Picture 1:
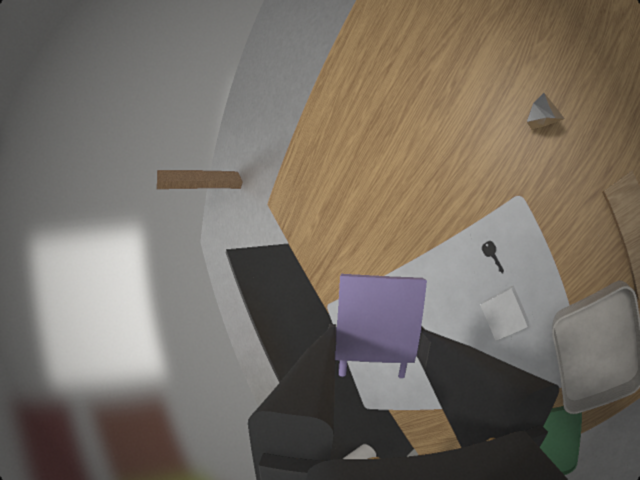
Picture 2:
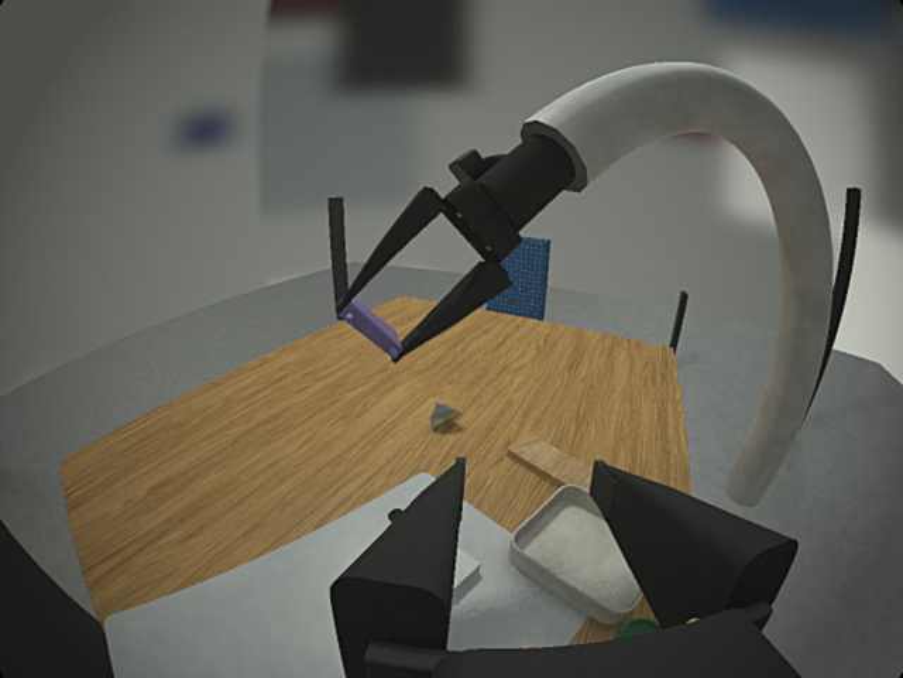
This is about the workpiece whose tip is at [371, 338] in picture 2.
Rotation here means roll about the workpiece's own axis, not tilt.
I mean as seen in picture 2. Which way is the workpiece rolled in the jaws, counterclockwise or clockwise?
counterclockwise
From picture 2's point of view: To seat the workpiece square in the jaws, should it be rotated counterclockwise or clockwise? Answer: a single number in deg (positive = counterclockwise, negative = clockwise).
-4
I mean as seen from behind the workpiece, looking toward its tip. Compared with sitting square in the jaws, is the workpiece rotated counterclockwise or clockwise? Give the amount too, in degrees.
clockwise, 4°
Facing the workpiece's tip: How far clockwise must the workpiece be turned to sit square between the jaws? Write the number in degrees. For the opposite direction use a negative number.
4
